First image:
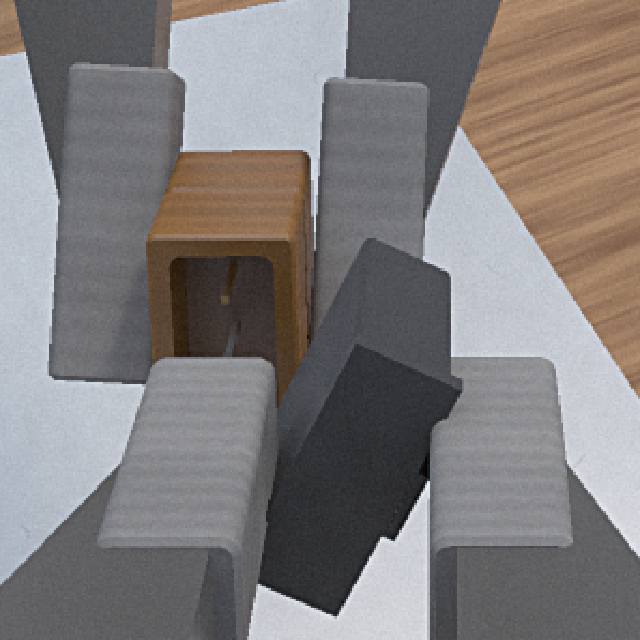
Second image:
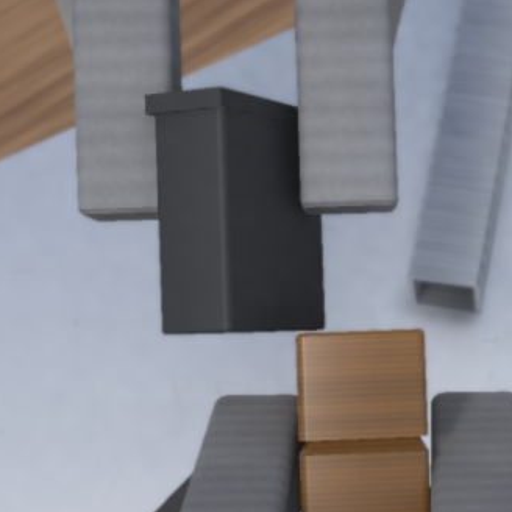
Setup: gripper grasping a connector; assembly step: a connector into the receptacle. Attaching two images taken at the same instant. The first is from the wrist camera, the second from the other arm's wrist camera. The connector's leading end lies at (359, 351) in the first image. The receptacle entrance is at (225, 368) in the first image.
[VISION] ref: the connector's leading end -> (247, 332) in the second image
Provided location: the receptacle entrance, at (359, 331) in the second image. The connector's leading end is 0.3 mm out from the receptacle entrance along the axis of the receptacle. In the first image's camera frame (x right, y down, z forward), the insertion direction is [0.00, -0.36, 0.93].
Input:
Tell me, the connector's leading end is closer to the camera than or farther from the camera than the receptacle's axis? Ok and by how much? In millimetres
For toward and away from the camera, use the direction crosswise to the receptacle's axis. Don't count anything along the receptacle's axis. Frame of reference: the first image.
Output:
3.9 mm closer
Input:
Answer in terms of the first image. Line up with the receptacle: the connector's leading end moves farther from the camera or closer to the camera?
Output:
farther
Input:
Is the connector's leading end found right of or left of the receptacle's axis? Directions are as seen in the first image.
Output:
right
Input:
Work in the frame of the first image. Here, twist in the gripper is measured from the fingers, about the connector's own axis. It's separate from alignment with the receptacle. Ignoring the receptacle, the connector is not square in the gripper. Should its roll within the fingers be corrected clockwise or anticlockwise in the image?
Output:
Anticlockwise
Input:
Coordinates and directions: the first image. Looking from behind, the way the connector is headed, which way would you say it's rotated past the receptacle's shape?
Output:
Clockwise.
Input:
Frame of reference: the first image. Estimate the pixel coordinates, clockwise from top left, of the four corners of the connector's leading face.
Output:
(367, 233), (454, 273), (352, 463), (267, 426)
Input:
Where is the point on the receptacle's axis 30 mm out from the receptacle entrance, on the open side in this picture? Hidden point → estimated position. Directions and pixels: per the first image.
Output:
(184, 537)
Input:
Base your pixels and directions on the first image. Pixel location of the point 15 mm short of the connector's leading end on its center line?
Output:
(351, 427)
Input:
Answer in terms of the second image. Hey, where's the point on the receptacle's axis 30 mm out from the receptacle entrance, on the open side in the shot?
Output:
(350, 58)
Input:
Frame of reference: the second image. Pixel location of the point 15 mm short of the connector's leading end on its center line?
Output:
(243, 193)
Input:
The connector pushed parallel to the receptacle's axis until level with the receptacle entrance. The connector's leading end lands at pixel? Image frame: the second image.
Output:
(247, 335)
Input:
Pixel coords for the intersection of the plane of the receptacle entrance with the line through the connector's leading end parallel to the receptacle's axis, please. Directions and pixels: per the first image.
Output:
(359, 349)
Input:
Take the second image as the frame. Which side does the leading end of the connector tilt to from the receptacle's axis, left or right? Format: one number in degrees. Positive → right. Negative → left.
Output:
0
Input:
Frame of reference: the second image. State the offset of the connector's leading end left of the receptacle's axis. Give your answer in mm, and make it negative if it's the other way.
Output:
12.1
